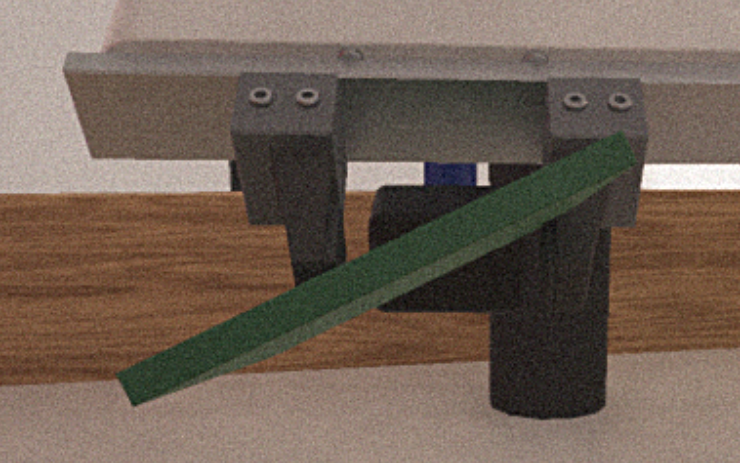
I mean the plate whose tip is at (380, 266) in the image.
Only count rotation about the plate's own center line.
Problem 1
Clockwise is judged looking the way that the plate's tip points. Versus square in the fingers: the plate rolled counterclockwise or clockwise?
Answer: Clockwise

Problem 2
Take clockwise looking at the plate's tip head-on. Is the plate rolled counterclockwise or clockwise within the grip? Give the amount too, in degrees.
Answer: 26° counterclockwise

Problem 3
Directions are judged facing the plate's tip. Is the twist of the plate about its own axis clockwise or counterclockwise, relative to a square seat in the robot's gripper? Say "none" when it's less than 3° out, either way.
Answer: Counterclockwise

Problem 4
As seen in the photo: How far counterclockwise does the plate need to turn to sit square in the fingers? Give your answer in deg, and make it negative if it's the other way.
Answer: -26
